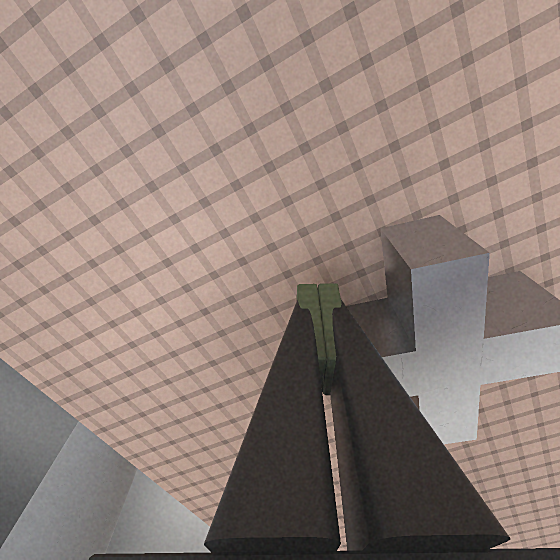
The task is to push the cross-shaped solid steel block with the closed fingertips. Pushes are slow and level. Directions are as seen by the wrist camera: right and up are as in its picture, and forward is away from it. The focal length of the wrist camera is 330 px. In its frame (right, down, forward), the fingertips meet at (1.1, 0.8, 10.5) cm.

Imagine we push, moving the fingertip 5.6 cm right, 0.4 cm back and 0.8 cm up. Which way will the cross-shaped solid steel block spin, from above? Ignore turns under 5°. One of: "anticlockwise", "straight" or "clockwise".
clockwise

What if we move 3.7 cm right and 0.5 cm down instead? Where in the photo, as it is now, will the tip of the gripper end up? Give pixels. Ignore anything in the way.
(431, 318)

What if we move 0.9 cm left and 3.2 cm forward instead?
(284, 298)
